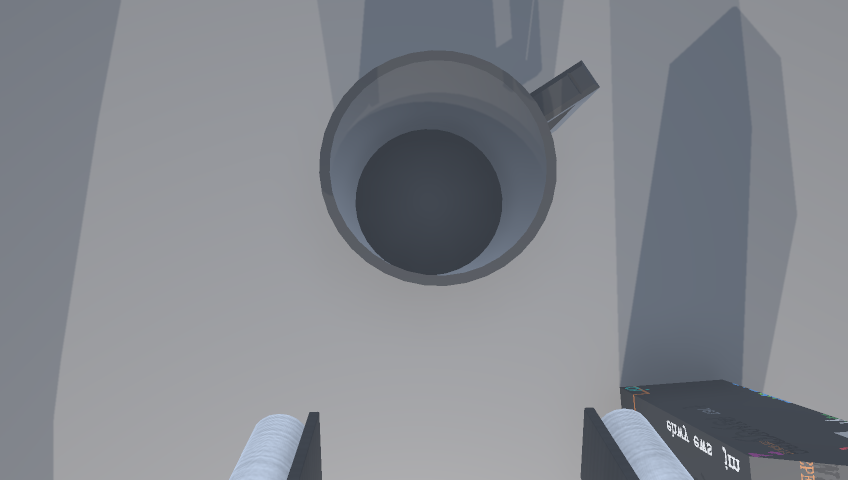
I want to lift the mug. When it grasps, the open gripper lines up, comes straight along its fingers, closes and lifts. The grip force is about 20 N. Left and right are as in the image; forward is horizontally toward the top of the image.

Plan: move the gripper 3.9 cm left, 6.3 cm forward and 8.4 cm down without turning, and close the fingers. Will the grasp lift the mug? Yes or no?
Yes

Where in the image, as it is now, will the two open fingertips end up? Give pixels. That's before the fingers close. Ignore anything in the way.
[254, 218] and [418, 217]

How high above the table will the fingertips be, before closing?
6.8 cm
